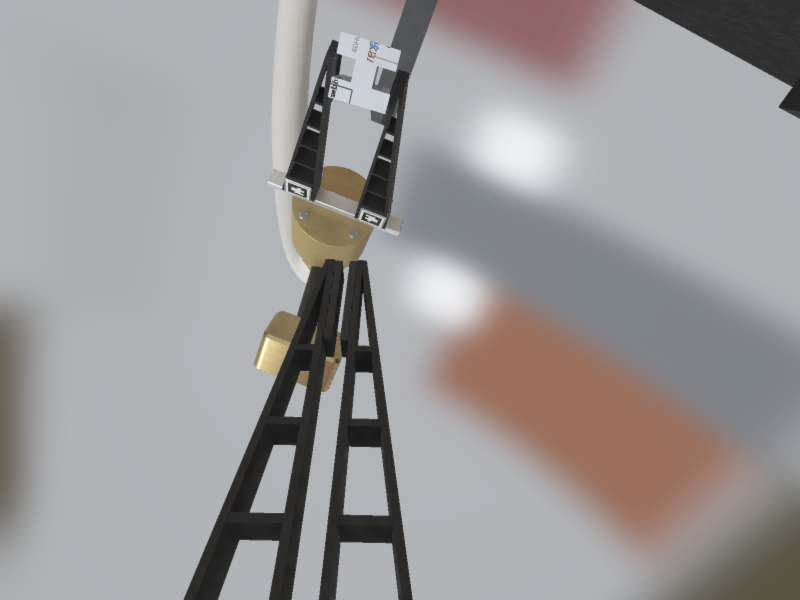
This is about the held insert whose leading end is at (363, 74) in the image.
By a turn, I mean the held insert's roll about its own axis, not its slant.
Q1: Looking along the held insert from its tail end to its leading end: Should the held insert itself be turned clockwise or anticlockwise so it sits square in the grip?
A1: Anticlockwise
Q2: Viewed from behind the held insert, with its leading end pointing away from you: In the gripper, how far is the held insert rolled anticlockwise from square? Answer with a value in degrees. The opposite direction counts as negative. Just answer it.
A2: -5.6
